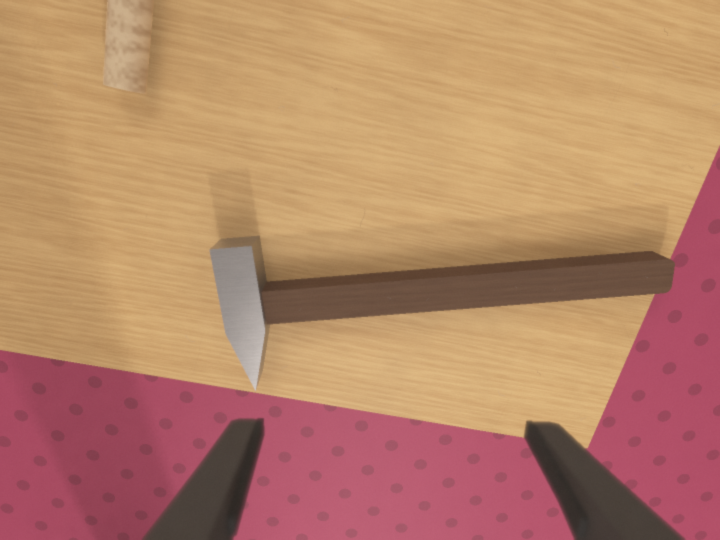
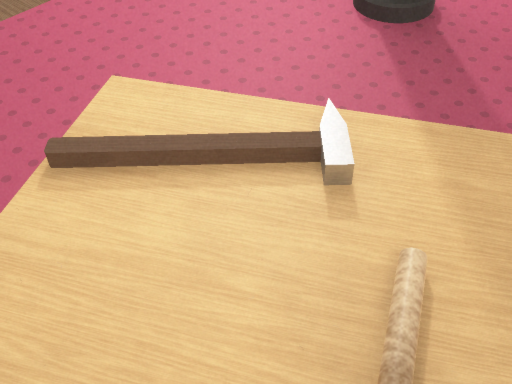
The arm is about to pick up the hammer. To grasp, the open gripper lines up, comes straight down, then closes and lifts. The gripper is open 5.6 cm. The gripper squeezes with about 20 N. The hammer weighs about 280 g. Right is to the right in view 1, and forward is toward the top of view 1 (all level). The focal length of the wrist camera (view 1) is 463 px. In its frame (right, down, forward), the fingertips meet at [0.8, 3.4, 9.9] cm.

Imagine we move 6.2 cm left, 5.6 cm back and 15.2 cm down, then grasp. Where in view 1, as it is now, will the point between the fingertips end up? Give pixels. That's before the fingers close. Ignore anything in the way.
[260, 339]

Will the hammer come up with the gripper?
Yes.
